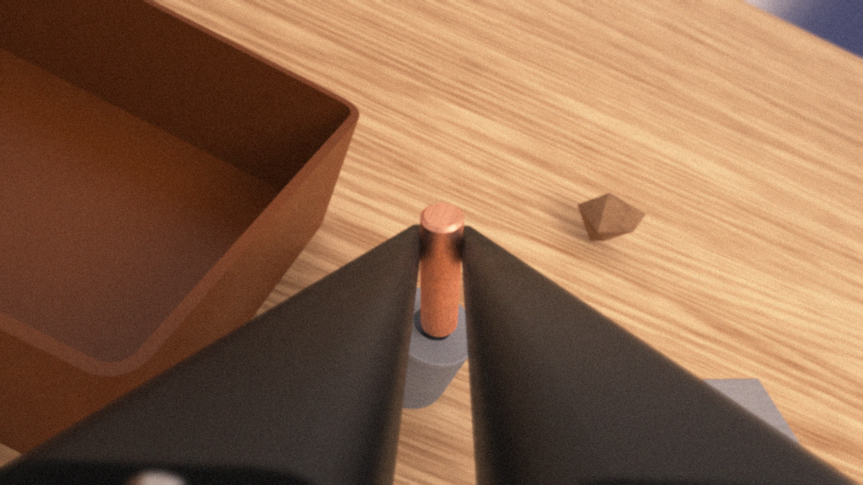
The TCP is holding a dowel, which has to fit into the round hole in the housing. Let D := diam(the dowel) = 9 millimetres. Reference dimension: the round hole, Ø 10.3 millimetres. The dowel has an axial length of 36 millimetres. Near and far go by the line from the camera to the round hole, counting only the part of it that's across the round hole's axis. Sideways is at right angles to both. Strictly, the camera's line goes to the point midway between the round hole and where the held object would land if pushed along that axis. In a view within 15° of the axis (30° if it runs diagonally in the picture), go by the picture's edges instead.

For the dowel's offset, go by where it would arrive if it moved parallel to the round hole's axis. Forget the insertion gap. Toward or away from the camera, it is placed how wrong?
Too much toward the camera

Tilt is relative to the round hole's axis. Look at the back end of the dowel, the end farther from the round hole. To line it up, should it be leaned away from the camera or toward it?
Away

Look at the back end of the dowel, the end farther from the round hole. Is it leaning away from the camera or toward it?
Toward it

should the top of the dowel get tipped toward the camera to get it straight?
no

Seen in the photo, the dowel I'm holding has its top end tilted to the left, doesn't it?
Yes
